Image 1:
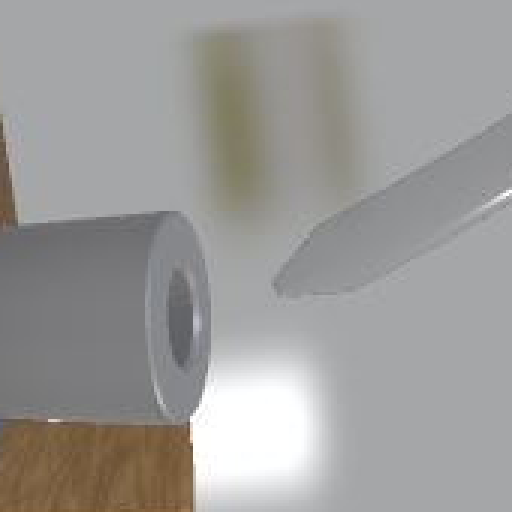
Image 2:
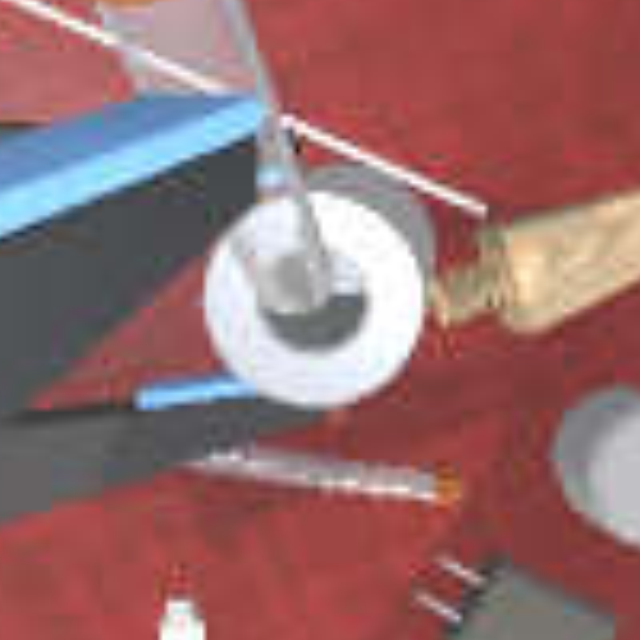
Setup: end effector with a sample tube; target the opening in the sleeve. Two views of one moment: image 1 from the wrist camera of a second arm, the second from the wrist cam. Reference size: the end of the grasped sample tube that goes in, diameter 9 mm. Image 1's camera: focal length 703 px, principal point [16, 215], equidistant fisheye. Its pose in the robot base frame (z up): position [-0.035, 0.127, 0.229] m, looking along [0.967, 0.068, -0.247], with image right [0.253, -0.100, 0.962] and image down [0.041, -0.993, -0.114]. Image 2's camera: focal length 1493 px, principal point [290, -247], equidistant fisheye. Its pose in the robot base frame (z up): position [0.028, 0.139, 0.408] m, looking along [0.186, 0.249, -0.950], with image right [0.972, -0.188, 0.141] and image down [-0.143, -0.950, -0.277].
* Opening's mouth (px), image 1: [184, 317]
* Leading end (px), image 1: [276, 289]
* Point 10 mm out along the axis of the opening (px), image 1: [262, 313]
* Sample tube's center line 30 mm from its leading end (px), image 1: [489, 171]
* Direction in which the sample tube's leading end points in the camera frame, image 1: [-0.80, 0.47, 0.38]
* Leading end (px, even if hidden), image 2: [301, 293]
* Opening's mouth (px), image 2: [312, 301]
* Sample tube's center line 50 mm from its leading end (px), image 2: [235, 148]
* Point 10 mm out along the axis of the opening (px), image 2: [303, 315]
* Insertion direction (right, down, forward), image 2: [0.12, 0.20, 0.97]
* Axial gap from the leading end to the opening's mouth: 11.8 mm
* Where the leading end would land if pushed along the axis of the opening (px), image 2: [312, 278]
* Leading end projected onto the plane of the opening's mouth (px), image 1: [184, 294]
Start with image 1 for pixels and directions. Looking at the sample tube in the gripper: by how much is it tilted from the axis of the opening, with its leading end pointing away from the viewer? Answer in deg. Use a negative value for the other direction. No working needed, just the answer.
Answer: -2
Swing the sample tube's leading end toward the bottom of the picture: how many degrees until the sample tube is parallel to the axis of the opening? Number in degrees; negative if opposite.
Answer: -23
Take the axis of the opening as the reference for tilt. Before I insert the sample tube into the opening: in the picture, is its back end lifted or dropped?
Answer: Lifted
